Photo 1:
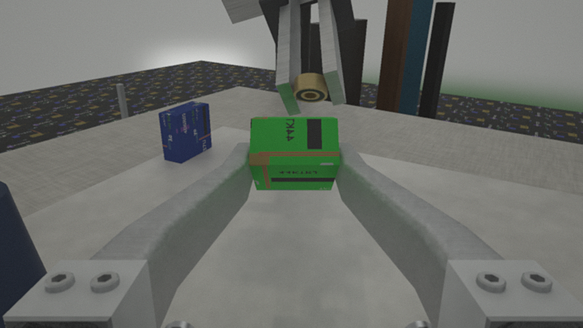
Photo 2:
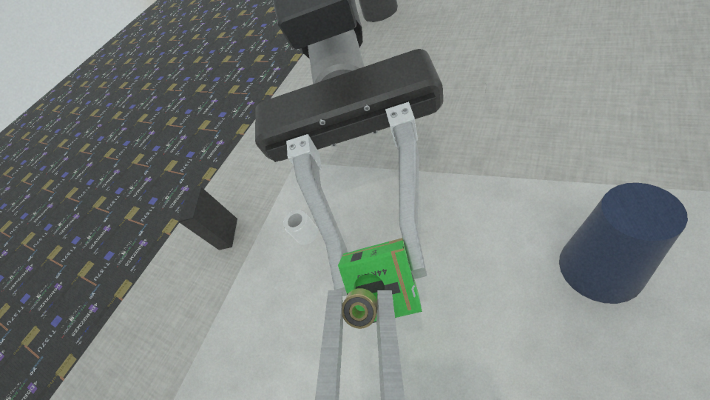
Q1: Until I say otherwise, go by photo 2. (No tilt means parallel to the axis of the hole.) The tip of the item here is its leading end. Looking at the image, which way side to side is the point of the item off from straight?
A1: Right
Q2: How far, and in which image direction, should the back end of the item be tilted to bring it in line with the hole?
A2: 5° to the right
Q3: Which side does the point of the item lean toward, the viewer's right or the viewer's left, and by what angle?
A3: The viewer's right, 5°
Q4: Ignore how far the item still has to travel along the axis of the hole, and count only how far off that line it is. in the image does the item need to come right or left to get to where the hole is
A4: right
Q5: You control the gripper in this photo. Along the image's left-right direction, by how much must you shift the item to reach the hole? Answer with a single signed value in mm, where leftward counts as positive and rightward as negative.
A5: -2.5 mm
